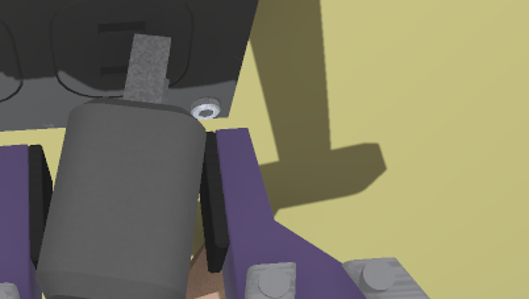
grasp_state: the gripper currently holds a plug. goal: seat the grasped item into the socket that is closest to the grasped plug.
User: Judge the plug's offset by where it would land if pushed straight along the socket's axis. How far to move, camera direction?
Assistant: 2.1 mm toward the camera.

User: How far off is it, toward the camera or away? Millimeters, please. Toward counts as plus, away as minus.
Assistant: -2.1 mm

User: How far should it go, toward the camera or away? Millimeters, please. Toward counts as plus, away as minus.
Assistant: +2.1 mm

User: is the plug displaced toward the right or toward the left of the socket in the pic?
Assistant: toward the right

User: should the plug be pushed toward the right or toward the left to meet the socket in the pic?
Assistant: toward the left

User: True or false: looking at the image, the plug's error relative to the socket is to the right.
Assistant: True

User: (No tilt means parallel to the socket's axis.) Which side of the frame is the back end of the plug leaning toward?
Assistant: Left

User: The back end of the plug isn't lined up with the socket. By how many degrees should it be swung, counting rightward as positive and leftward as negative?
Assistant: +12.5°

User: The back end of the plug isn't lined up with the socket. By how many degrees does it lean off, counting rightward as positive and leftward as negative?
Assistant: -12.5°
